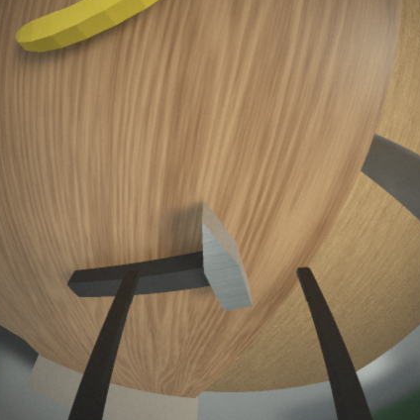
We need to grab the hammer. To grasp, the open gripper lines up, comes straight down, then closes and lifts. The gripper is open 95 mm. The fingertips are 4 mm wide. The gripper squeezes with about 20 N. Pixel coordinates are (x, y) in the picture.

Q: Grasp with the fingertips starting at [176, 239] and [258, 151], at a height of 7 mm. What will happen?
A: It slips out as the fingers close.
